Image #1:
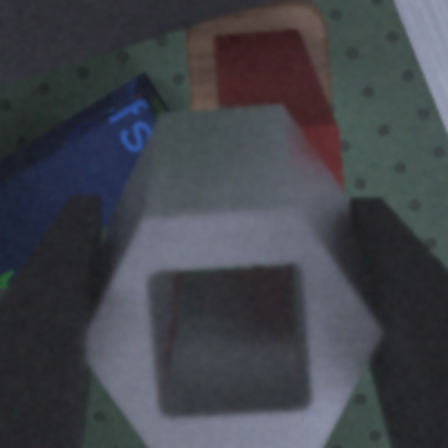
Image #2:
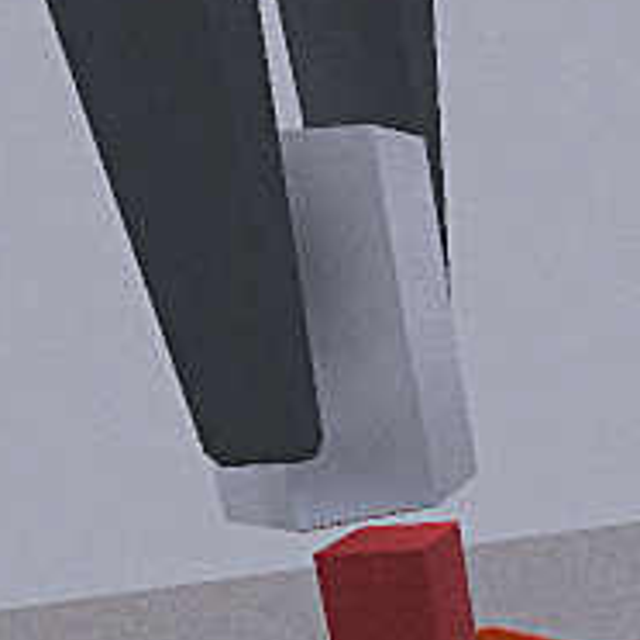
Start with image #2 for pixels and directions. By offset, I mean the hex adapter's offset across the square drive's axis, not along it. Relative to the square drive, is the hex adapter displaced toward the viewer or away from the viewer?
Toward the viewer
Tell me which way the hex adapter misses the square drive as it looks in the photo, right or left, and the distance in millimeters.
Left, 2.6 millimeters
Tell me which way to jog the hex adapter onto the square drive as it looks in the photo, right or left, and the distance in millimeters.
Right, 2.6 millimeters
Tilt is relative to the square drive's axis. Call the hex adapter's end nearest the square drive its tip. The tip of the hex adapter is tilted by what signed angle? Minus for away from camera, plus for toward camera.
-1.8°
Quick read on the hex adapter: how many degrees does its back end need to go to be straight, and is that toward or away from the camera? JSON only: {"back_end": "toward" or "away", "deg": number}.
{"back_end": "away", "deg": 1.8}
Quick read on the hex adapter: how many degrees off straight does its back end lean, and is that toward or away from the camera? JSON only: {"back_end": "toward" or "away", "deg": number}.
{"back_end": "toward", "deg": 1.8}
